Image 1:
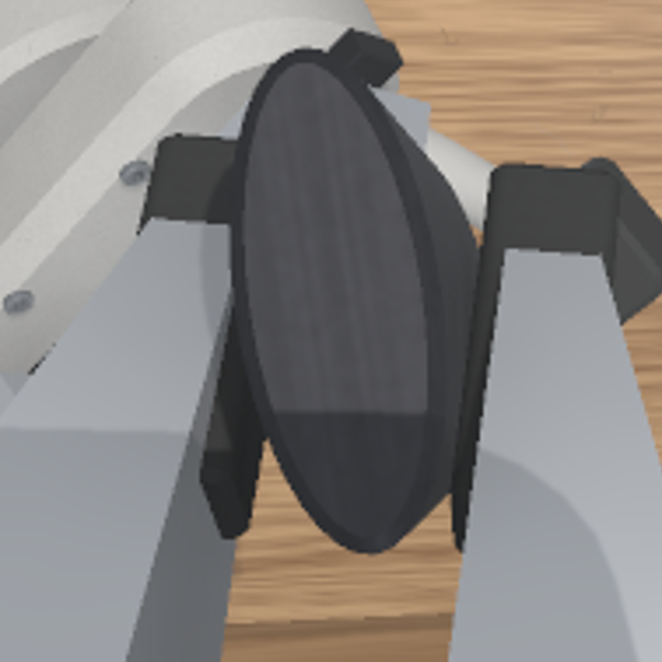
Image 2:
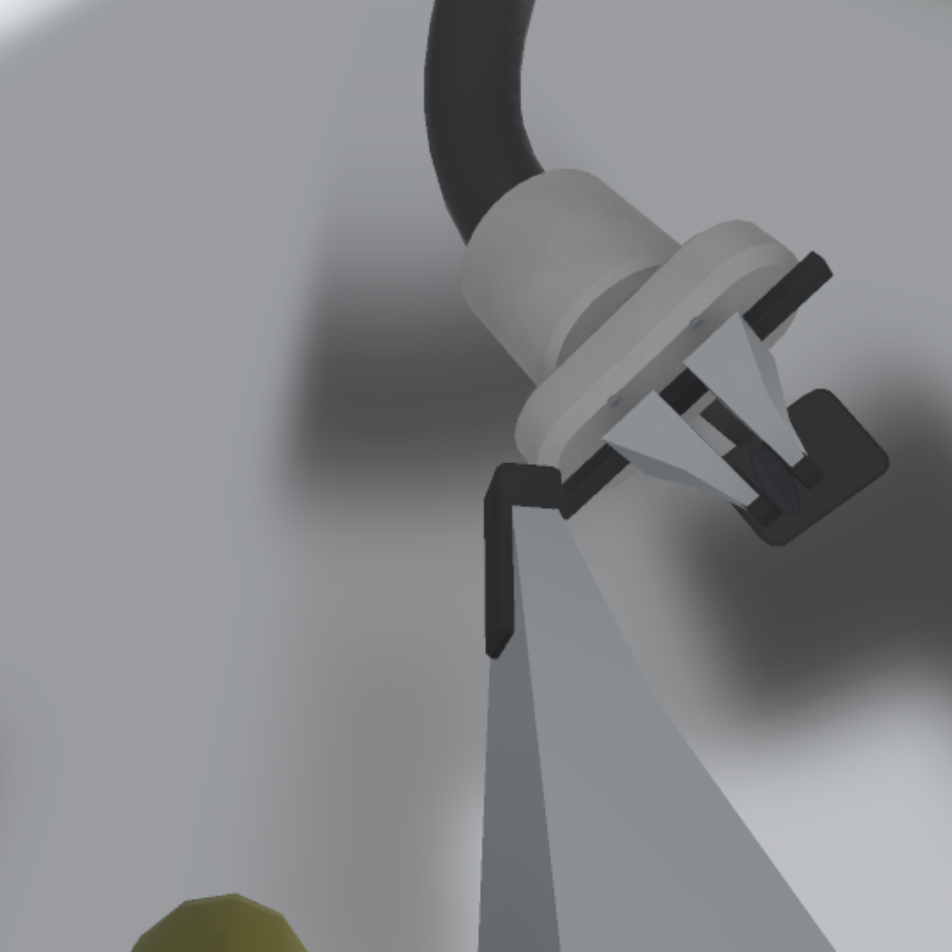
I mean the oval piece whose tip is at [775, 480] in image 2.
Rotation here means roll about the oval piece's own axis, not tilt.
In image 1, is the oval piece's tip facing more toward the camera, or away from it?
away
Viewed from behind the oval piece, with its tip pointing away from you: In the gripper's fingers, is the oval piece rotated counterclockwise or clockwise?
counterclockwise
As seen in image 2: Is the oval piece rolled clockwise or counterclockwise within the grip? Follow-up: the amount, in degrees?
14.2° clockwise
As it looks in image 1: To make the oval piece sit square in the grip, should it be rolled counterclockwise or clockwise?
clockwise
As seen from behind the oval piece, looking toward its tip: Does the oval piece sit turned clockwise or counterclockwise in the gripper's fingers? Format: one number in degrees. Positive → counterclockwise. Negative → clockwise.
14.2
